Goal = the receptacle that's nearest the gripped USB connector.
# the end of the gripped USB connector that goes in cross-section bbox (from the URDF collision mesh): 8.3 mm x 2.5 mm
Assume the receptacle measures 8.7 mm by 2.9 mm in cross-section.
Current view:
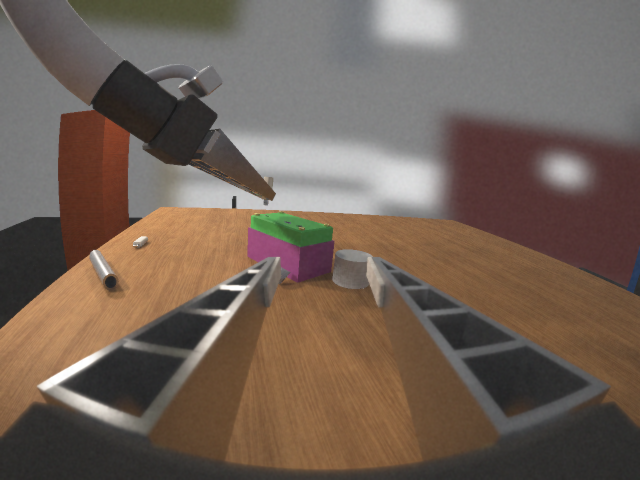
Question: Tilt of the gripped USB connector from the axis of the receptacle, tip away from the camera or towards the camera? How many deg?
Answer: Hard to tell from this view: probably between 35 degrees towards and 1 degree away. A closer look or another angle would help.
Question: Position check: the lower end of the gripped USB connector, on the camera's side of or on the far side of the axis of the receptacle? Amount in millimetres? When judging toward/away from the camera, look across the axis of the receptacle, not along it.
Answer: Can't tell exactly from this view: probably between 2.0 mm to the camera's side and 24.0 mm to the far side. A closer look or another angle would help.
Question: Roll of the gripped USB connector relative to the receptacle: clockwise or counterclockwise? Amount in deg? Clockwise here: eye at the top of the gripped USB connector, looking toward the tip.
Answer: Unclear from this view: somewhere between 51 degrees clockwise and 18 degrees counterclockwise. A closer look or another angle would help.
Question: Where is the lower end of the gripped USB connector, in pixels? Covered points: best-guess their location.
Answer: [265, 205]
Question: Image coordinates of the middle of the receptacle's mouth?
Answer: [266, 215]
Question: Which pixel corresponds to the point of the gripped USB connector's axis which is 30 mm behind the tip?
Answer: [268, 181]
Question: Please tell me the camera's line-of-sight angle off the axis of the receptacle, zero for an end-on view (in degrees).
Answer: 79 degrees
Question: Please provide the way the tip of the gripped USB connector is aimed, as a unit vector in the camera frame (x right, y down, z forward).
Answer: [-0.13, 0.98, 0.13]
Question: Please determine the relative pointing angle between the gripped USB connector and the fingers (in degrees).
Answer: 67 degrees
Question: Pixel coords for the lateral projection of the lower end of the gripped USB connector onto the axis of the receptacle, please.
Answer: [267, 206]
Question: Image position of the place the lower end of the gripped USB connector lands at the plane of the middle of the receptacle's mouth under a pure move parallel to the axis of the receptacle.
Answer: [265, 215]
